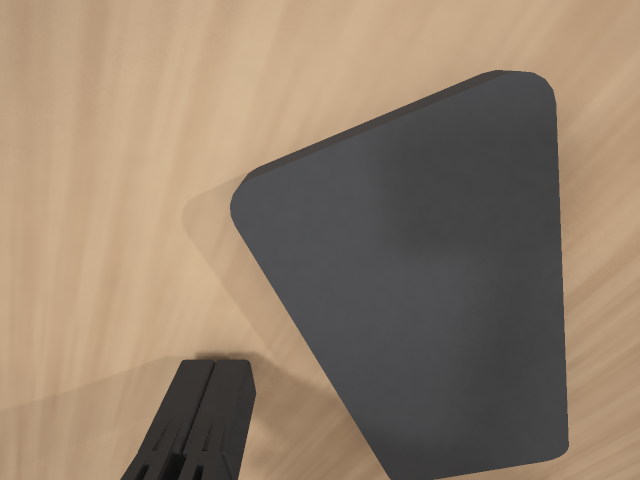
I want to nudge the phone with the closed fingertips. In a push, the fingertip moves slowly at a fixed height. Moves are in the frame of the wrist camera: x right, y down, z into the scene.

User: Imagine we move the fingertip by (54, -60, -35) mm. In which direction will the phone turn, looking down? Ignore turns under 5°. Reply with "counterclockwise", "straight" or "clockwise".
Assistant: clockwise
